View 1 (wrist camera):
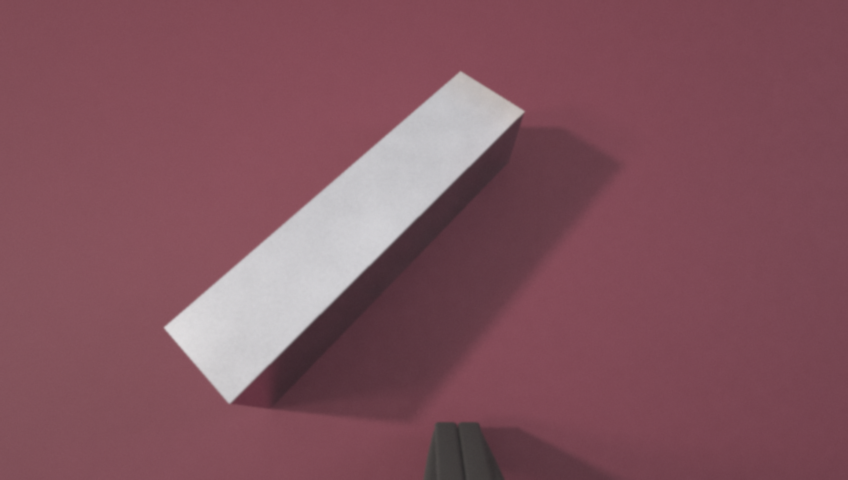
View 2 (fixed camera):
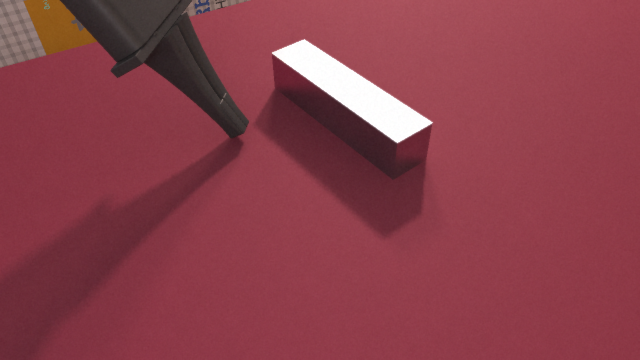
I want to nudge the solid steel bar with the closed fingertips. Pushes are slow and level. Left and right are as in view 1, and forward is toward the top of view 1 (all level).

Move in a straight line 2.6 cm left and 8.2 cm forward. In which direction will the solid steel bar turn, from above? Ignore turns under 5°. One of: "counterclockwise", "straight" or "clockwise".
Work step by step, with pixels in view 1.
The push goes from (457, 440) to (386, 213).
In view 1, it goes mostly up.
The center of mass is at (372, 227). Projected to the push's height, it's at (375, 239).
The push's line passes right of the center of mass.
Pushing up, right of the center of mass, turns it counterclockwise.
Answer: counterclockwise
